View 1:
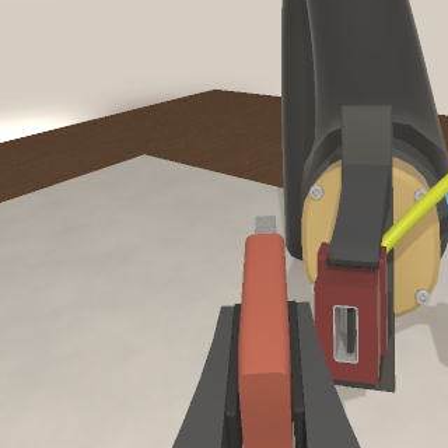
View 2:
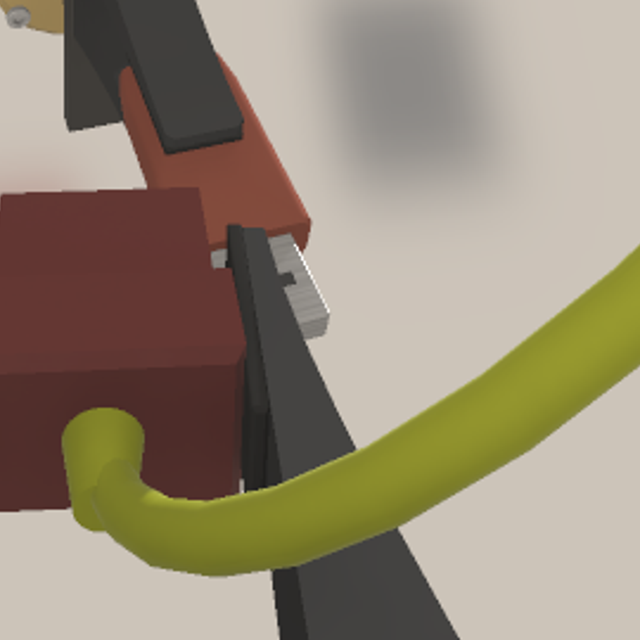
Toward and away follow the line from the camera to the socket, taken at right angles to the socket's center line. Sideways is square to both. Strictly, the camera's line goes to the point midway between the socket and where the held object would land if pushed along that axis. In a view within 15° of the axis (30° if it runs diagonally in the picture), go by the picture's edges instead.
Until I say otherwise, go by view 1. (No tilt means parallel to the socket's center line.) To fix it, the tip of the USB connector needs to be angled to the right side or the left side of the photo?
It needs to be angled to the right side.
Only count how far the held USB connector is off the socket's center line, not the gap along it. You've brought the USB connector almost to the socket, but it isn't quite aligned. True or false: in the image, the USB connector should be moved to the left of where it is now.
False
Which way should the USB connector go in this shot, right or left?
It should go right.
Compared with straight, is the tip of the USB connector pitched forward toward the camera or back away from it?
The tip is pitched forward toward the camera.
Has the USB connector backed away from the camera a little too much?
No
